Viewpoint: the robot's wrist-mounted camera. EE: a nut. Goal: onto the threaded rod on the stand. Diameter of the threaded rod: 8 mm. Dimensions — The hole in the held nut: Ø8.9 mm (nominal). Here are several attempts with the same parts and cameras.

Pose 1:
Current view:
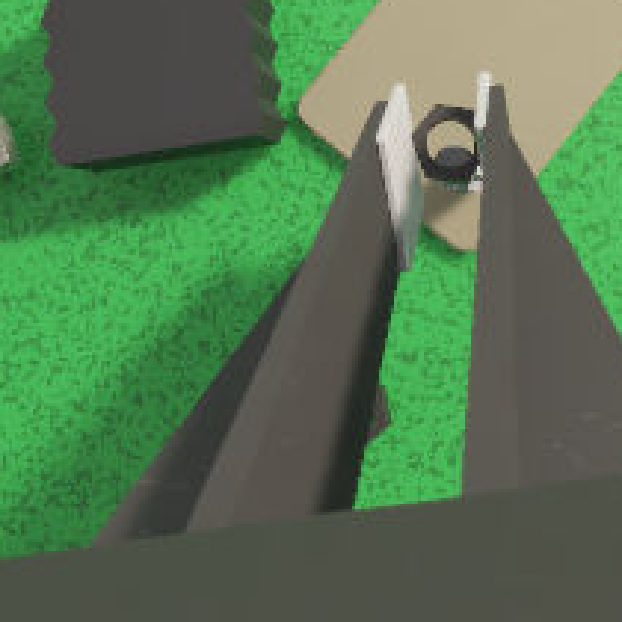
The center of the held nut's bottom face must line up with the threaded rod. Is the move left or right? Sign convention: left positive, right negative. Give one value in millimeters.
-0.5
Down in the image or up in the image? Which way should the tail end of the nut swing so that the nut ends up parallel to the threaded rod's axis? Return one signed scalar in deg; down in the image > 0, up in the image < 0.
1
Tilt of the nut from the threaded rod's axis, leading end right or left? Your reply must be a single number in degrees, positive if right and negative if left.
-8
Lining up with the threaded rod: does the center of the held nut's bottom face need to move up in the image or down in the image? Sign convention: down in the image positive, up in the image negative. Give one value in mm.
3.5
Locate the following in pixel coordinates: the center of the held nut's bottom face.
(450, 145)
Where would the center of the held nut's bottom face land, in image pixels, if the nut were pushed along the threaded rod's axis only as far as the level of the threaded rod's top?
(451, 146)

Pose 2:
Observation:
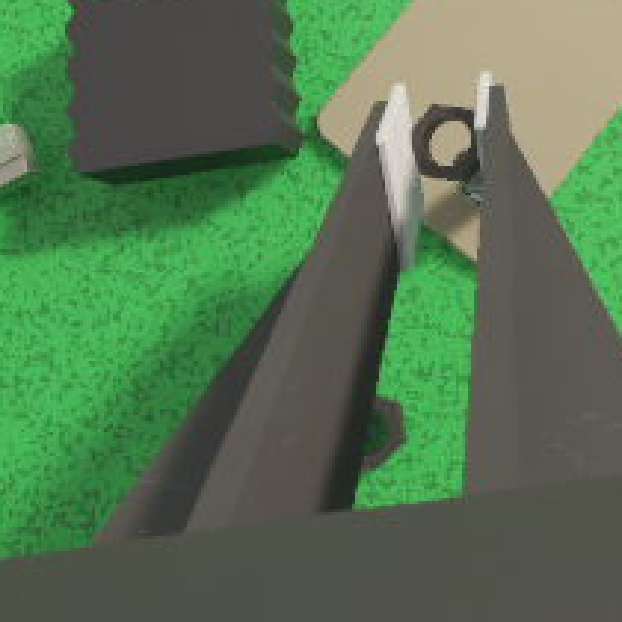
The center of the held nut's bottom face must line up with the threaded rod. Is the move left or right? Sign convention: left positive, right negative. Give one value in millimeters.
-3.2
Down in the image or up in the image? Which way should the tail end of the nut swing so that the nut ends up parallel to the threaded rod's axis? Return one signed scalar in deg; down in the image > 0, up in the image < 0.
-3
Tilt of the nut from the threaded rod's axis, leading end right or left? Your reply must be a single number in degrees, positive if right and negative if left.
5
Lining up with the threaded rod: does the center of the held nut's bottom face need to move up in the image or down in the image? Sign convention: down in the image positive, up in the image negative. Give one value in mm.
4.1
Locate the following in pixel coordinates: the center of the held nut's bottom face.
(454, 145)
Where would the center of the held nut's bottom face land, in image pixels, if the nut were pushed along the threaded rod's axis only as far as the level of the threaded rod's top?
(455, 146)

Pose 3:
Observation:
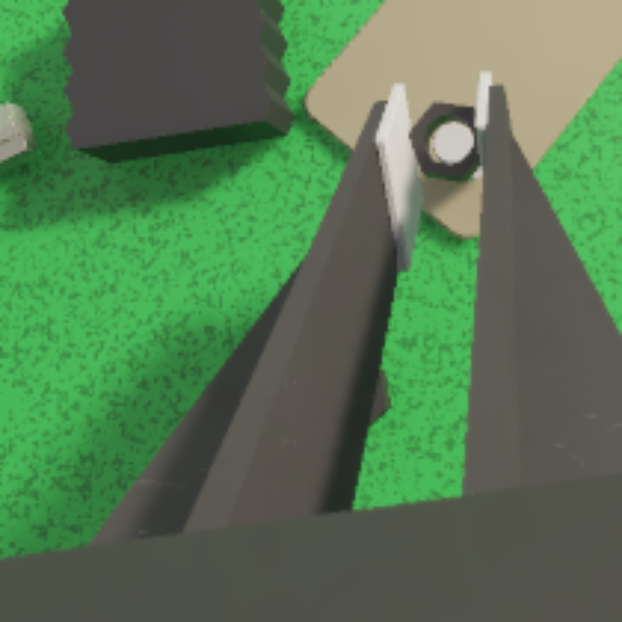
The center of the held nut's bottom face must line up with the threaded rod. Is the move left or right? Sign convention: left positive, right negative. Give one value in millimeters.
1.2
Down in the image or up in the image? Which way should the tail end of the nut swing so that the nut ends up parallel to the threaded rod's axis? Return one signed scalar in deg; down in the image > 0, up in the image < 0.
0
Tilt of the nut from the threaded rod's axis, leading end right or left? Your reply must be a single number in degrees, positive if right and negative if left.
1
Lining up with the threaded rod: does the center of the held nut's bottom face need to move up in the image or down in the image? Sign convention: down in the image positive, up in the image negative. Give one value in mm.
-2.2
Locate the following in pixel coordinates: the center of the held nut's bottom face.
(453, 145)
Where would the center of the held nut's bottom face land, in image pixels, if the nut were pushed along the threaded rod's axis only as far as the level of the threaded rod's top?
(458, 154)

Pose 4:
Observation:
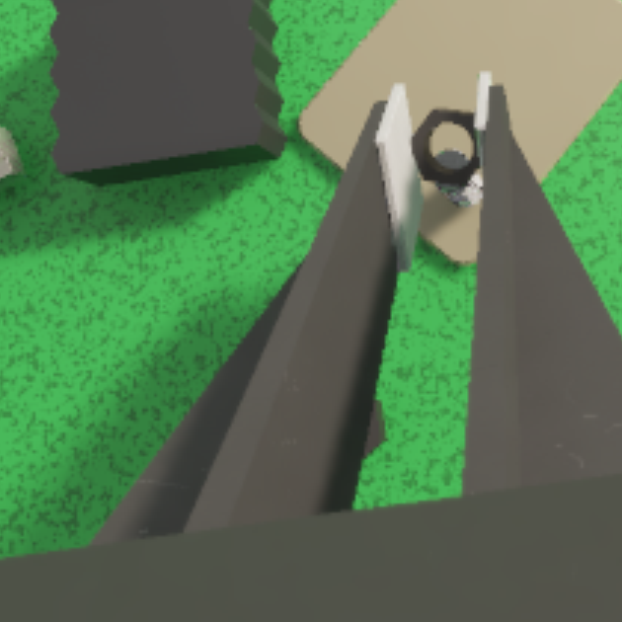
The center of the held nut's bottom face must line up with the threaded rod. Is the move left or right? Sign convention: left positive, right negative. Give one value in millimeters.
1.2
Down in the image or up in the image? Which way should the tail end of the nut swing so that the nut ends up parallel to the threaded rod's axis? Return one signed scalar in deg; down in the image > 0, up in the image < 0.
-15
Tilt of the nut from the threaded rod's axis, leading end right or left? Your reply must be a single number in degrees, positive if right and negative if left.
3
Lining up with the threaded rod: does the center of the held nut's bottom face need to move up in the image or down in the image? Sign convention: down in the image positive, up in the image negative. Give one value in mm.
4.0
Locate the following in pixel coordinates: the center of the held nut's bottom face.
(454, 144)
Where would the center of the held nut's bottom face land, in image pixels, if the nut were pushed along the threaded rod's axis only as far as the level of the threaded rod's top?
(456, 147)

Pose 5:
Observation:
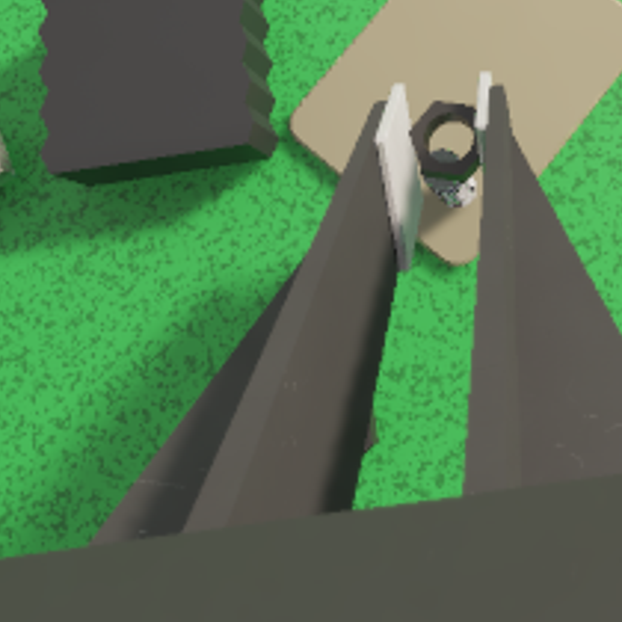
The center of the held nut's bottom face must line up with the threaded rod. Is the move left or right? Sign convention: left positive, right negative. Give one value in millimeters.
2.3
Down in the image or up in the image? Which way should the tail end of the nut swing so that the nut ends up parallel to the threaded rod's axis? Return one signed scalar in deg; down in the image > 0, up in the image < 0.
3
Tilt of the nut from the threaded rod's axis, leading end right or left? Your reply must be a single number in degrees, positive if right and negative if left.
0
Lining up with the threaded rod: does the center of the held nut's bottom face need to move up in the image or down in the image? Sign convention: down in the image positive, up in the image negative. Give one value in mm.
3.9
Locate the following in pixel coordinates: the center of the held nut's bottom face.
(452, 146)
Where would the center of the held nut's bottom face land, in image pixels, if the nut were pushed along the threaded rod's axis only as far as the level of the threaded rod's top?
(454, 148)

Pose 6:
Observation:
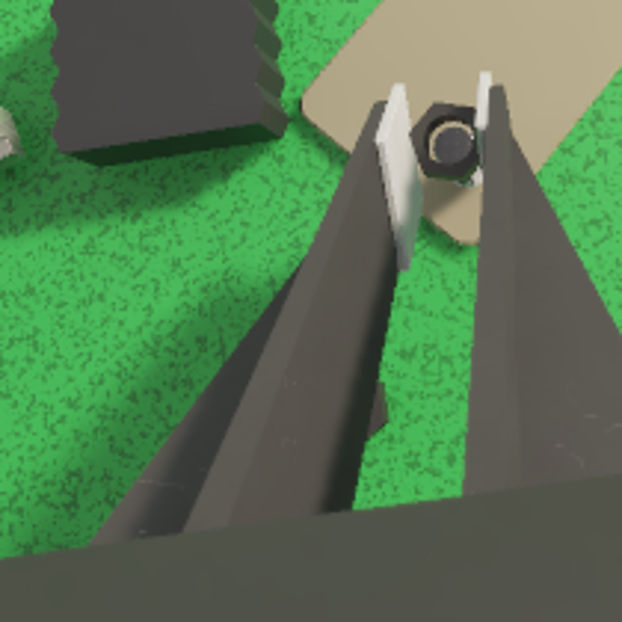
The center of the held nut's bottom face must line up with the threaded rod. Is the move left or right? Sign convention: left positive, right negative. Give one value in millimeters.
0.0
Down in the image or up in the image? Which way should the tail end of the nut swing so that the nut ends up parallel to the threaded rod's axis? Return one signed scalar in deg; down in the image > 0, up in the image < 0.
0
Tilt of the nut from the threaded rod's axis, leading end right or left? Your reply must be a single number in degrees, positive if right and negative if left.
0
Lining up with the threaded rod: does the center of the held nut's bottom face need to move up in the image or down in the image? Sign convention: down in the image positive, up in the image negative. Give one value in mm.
0.0
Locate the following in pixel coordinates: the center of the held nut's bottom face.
(452, 145)
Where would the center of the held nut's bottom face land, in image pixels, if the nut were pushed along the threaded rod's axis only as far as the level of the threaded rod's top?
(453, 146)

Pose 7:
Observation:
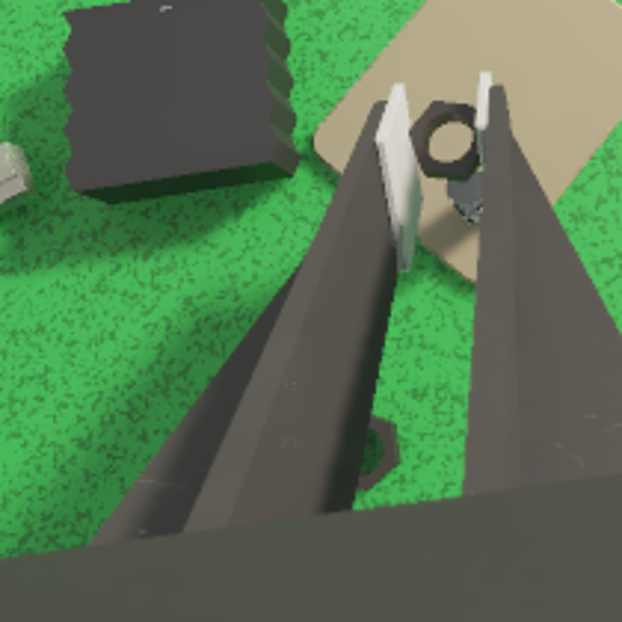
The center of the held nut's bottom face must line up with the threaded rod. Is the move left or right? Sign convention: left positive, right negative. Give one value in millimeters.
-2.2
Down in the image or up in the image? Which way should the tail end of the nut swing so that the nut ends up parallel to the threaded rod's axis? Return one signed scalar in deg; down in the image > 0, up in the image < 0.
2
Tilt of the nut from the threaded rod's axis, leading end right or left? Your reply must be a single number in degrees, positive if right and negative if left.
2
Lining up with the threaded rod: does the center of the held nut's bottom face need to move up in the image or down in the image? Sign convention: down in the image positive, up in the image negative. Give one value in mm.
6.9
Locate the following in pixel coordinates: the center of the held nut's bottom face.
(453, 146)
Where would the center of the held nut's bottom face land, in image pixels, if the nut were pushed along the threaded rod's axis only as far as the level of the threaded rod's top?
(455, 149)

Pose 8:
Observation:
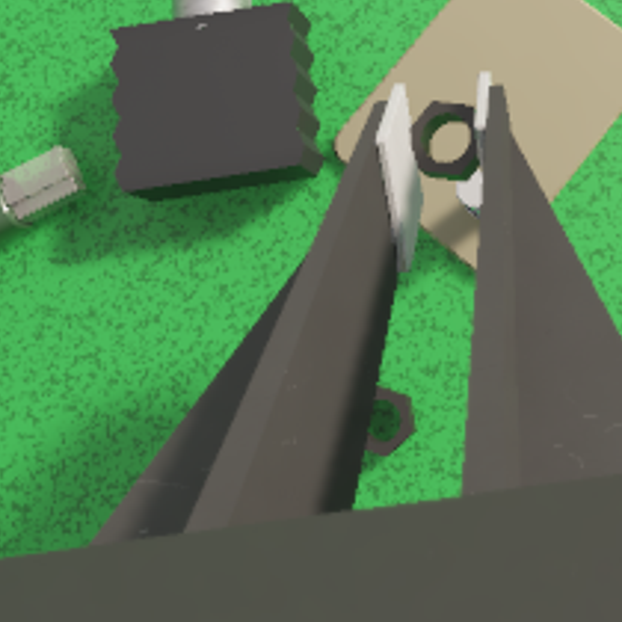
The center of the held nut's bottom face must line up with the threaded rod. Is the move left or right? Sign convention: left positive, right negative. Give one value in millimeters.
-0.8
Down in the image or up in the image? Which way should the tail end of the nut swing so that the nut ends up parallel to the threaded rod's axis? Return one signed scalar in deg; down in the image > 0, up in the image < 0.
3
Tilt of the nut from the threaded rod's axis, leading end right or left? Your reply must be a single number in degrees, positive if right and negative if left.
6
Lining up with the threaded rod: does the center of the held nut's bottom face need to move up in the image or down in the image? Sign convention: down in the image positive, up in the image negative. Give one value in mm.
3.7
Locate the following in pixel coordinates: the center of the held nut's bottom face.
(453, 145)
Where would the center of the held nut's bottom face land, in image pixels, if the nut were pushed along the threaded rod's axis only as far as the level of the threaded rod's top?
(470, 170)
